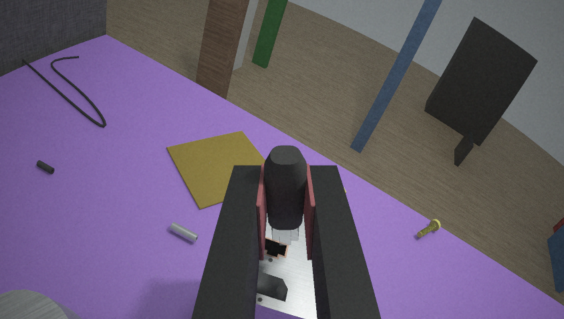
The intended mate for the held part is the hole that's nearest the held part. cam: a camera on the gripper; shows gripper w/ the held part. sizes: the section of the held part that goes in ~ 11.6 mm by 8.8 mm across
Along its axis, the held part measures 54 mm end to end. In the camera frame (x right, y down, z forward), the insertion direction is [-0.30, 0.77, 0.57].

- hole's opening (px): (274, 246)
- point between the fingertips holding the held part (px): (285, 189)
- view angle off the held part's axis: 28 deg
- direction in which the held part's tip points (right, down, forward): [0.00, 0.67, 0.75]
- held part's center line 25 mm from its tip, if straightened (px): (303, 196)
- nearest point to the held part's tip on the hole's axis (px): (281, 232)
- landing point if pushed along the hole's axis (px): (277, 249)

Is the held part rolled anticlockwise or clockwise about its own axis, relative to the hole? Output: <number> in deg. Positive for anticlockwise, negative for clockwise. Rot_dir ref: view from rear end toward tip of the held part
+12

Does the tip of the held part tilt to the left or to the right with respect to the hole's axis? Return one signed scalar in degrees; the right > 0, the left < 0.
+12

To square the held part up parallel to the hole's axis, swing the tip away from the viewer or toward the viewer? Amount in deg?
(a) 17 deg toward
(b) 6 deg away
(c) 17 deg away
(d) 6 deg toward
a

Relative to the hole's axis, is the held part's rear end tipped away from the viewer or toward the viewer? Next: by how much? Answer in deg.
17 deg toward
